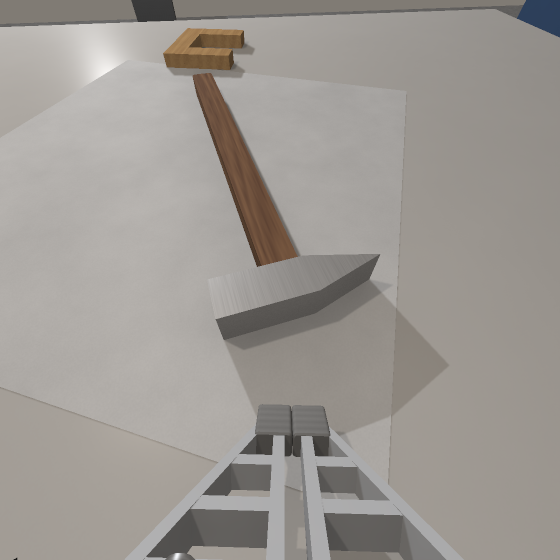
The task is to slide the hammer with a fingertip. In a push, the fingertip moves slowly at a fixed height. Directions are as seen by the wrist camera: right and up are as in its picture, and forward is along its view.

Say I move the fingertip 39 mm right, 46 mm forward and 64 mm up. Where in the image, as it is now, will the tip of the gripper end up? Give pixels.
[365, 244]

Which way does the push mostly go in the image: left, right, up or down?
up

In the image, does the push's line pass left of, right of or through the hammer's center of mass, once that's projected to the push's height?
Right of it

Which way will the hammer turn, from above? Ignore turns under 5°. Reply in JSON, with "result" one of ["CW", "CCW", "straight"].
{"result": "CCW"}
